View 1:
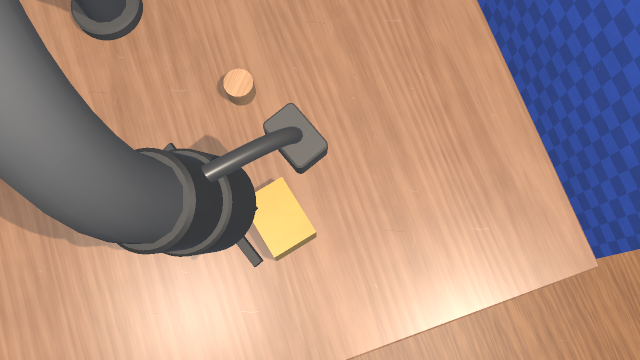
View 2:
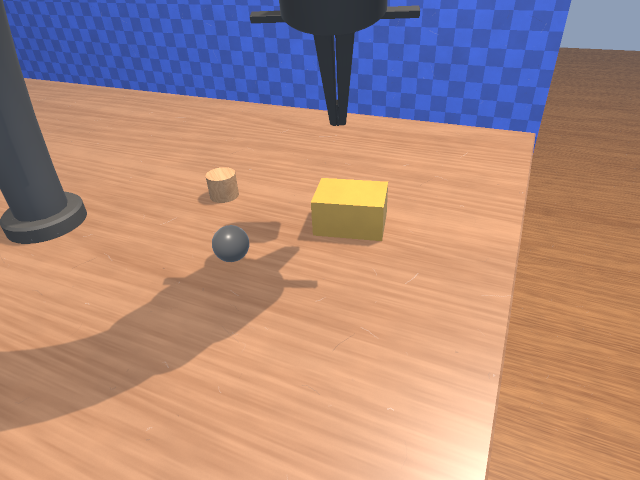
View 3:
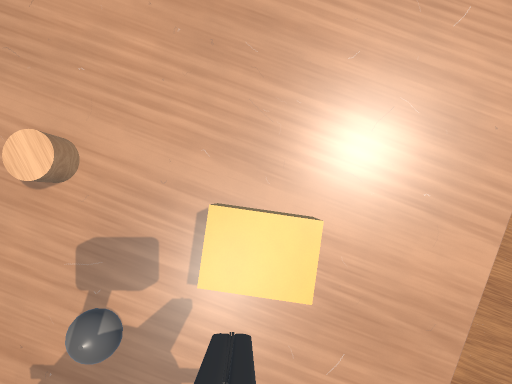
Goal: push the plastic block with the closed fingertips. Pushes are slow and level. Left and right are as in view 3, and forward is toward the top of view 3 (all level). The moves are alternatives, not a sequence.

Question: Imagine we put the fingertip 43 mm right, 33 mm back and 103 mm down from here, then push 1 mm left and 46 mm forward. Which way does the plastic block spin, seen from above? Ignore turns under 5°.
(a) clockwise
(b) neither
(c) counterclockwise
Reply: c

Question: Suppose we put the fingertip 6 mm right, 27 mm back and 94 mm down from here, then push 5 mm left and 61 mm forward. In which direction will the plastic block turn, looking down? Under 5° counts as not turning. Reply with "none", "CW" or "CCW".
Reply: CW

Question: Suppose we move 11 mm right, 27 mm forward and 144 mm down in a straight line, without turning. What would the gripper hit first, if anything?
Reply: The plastic block

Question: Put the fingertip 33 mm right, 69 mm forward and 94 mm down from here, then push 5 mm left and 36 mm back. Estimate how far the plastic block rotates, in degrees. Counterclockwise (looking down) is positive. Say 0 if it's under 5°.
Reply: -10

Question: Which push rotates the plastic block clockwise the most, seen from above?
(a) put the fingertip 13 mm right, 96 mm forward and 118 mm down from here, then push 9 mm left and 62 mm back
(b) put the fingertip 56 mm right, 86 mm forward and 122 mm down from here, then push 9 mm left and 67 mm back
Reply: (b)

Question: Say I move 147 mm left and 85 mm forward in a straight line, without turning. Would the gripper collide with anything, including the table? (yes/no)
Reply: no

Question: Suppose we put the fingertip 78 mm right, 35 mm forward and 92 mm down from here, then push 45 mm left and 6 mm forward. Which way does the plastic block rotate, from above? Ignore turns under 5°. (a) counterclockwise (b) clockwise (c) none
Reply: a

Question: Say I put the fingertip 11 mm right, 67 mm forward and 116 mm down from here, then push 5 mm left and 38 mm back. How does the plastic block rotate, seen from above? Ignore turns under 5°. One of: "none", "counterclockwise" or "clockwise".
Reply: counterclockwise

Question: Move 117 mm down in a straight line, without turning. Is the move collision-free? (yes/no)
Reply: no
